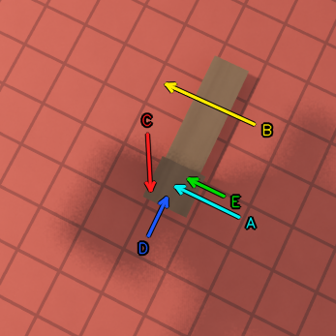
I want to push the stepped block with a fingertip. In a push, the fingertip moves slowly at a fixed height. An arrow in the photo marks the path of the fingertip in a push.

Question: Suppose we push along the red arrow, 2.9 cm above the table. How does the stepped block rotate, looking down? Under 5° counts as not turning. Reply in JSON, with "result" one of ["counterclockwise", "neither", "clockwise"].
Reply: {"result": "counterclockwise"}
